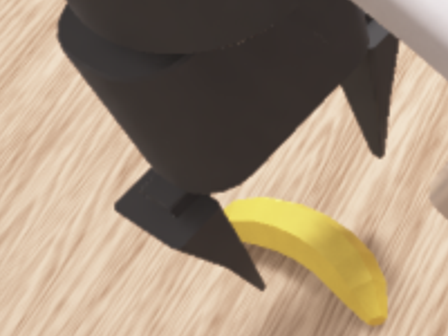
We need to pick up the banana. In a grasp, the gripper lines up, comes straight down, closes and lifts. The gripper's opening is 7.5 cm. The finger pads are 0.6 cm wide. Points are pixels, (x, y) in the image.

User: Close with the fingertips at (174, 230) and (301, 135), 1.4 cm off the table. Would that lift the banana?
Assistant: No.
